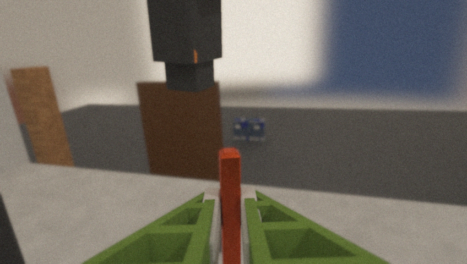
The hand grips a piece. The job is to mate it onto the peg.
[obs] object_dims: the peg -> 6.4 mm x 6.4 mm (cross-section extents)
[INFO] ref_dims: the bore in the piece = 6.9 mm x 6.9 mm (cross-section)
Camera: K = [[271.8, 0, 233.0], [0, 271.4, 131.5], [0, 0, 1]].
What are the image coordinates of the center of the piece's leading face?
(191, 87)
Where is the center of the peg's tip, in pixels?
(229, 150)
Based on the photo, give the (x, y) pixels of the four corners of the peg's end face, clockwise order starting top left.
(220, 148), (235, 147), (238, 152), (222, 153)
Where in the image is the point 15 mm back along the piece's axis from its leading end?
(188, 33)
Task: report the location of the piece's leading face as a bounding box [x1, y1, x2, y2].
[165, 82, 215, 92]
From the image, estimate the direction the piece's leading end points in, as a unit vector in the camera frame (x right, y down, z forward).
[0.00, 0.93, 0.36]
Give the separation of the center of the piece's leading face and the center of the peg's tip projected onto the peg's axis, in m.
0.0203
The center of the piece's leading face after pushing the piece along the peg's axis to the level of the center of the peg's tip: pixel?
(195, 151)
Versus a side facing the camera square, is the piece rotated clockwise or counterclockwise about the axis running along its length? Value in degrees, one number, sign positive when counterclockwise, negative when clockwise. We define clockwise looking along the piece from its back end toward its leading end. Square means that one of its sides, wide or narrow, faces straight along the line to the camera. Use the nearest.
-33.1
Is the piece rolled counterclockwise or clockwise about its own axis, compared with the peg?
Clockwise
